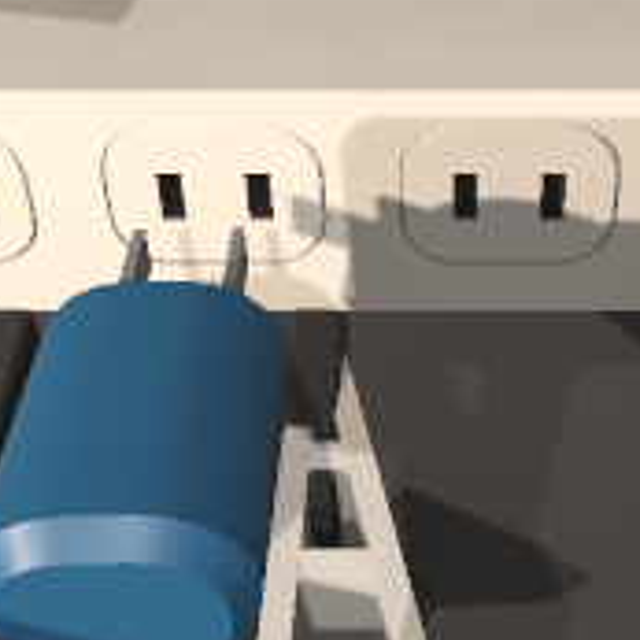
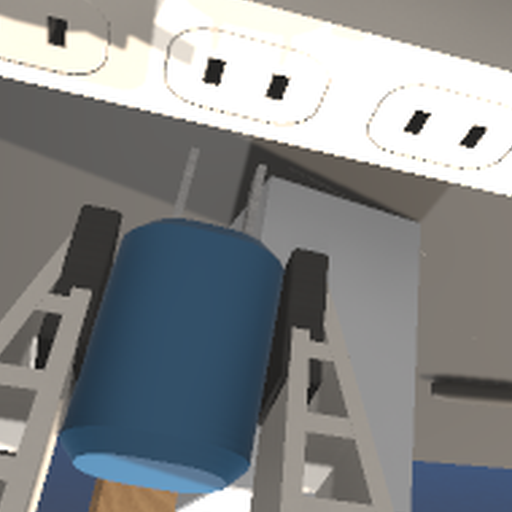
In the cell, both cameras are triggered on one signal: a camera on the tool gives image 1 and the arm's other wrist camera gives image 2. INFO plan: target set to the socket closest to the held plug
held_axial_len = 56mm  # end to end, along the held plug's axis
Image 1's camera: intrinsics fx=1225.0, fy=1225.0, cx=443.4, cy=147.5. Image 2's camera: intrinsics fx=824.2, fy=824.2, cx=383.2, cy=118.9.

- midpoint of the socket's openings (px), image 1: [215, 197]
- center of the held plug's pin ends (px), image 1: [192, 246]
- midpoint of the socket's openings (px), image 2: [246, 79]
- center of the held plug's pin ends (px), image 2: [226, 163]
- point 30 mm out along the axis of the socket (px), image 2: [219, 211]
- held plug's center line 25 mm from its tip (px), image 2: [197, 284]
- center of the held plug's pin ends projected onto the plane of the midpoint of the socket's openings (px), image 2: [241, 93]
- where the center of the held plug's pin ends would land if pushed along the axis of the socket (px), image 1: [212, 170]
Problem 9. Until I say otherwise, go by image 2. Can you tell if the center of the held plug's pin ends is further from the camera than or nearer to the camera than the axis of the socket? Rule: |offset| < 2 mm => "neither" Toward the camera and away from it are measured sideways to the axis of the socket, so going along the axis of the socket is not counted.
further
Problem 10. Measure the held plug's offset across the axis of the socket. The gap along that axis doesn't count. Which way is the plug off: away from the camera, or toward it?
away
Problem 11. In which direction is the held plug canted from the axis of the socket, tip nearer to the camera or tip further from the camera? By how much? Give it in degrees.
0.2° further
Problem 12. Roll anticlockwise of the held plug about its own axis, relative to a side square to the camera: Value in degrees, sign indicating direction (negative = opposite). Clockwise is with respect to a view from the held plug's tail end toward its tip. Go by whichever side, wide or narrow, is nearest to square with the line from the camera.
-2.9
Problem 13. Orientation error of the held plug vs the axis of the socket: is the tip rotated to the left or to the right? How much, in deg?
1.9° right
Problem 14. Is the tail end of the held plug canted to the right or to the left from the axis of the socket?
left
